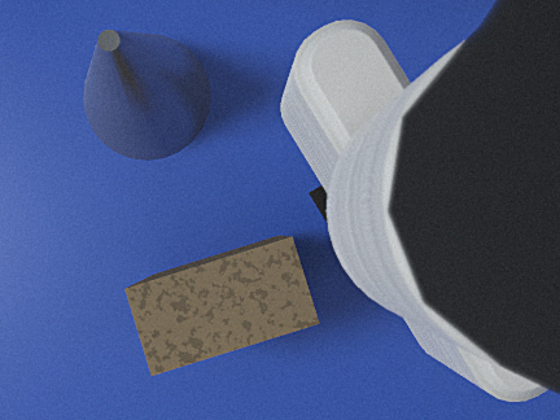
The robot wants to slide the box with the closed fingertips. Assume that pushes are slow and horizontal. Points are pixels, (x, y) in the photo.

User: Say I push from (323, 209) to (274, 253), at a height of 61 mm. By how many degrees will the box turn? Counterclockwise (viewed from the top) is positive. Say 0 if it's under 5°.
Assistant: 0
